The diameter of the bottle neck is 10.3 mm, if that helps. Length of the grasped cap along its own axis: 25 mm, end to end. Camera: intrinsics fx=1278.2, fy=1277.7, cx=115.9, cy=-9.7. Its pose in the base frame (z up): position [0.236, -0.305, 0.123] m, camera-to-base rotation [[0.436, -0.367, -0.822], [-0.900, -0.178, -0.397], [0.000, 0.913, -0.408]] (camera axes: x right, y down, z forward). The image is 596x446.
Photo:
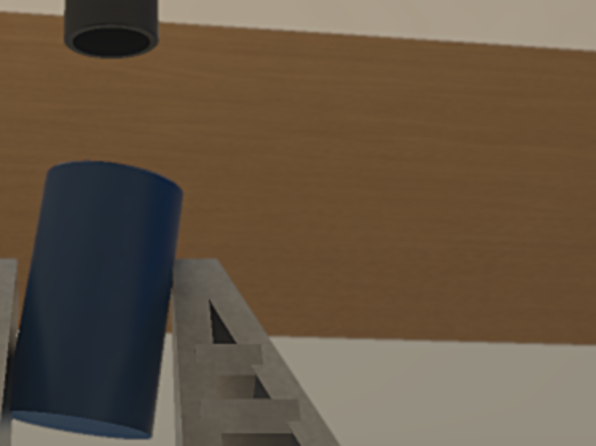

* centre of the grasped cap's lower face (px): [115, 182]
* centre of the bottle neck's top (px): [111, 42]
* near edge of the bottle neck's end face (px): [111, 24]
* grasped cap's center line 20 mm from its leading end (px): [85, 375]
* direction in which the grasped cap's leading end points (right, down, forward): [0.15, -0.90, 0.42]
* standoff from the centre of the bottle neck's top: 14 mm
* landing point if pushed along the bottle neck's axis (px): [115, 55]
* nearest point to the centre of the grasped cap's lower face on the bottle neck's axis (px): [111, 172]

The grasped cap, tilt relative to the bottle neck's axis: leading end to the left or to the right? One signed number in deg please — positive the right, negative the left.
8

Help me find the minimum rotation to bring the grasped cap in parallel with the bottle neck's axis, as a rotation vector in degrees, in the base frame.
[8, 3, 0]

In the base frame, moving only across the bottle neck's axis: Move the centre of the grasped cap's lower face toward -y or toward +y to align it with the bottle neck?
+y

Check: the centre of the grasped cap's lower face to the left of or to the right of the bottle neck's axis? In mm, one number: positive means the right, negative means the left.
0

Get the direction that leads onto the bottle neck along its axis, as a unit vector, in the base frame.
[0.00, 0.00, -1.00]

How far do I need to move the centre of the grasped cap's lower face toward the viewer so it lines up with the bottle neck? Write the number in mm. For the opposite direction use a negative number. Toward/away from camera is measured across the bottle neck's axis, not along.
4

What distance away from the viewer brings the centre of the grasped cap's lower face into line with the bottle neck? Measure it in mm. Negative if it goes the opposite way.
-4
